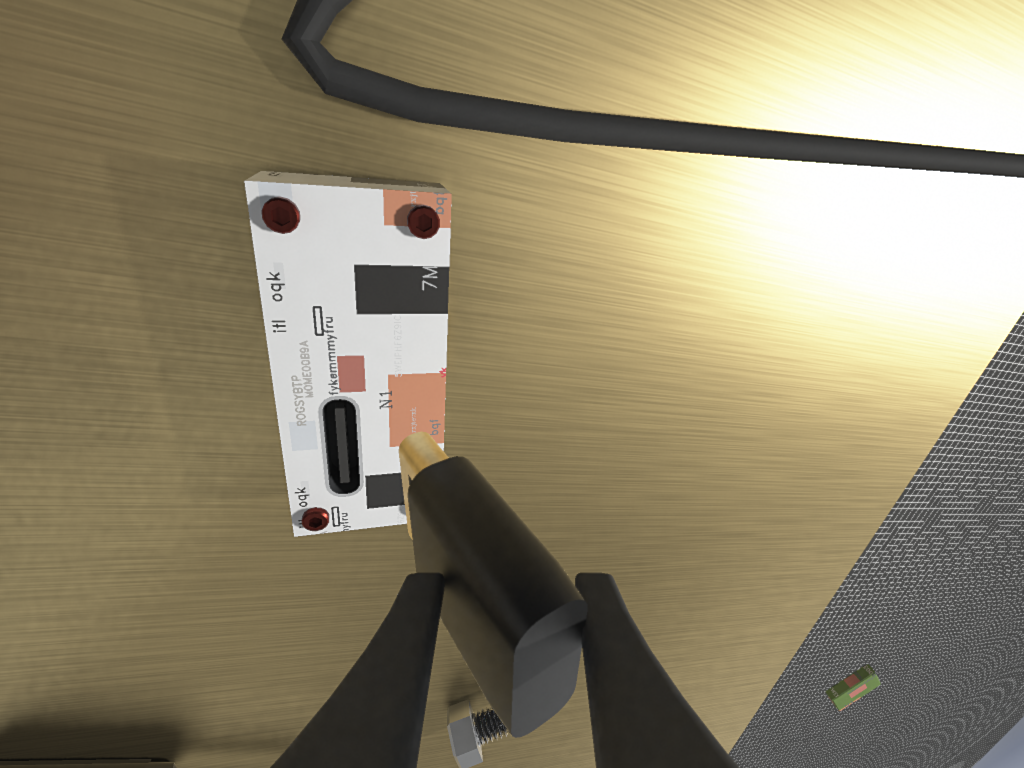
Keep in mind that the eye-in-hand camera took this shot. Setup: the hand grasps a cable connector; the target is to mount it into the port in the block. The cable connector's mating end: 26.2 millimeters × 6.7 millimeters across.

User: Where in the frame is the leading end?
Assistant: (419, 486)
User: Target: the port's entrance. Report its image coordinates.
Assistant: (342, 448)
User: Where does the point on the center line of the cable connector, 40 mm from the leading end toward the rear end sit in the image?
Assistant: (537, 657)
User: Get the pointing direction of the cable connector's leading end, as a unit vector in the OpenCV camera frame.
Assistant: [-0.55, -0.44, 0.71]
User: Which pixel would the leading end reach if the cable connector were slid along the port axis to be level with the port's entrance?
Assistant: (409, 419)
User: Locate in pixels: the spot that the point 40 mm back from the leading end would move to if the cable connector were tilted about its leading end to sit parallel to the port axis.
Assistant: (449, 686)
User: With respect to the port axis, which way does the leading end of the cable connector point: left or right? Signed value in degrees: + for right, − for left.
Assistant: -18
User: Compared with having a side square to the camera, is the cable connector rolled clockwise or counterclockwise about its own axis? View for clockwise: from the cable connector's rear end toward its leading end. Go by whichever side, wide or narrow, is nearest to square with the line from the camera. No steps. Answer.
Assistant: clockwise
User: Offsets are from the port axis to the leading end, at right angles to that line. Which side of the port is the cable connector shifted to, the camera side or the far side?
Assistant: The camera side, 7 mm.
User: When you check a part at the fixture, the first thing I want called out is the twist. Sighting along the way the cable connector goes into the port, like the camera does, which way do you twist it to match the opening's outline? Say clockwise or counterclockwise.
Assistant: clockwise
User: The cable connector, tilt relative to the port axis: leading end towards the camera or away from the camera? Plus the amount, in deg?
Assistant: towards, 1 degree
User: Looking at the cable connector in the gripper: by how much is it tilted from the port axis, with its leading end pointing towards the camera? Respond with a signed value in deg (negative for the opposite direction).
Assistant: 1
